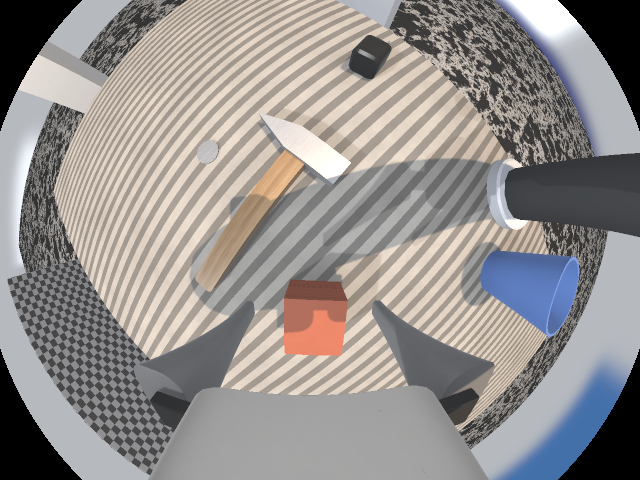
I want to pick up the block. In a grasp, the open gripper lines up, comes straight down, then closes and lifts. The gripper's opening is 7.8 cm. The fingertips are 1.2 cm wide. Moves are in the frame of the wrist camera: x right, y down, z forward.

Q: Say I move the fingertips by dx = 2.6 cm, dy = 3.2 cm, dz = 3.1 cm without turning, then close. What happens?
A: A finger hits the block on the way in.
